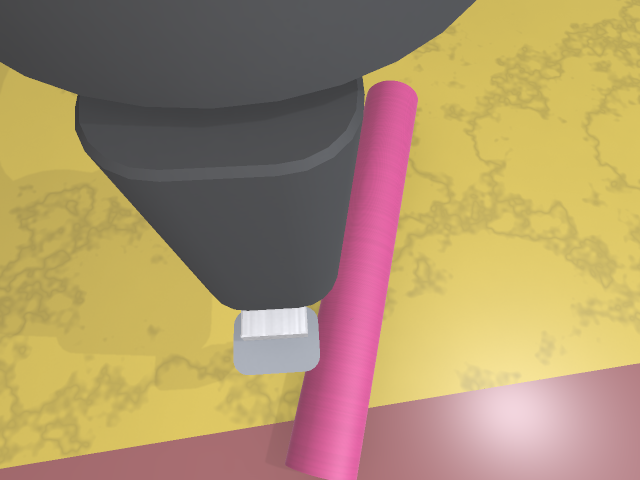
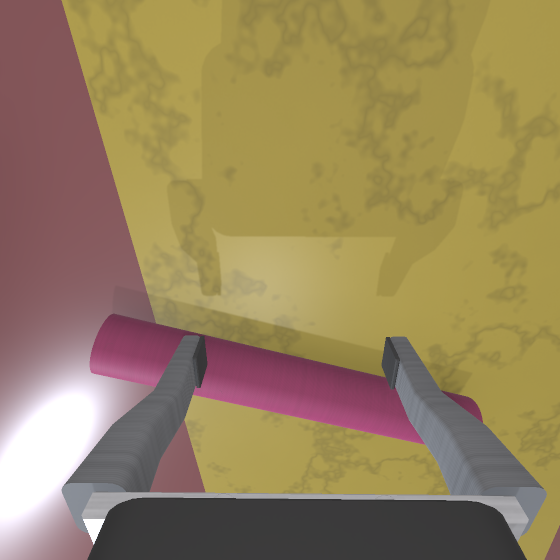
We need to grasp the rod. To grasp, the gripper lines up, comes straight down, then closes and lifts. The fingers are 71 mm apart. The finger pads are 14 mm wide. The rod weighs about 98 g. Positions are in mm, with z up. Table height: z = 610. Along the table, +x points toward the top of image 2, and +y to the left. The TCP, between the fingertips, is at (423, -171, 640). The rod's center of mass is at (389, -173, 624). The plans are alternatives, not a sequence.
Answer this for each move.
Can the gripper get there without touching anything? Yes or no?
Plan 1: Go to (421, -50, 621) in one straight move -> No
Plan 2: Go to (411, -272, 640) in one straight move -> Yes
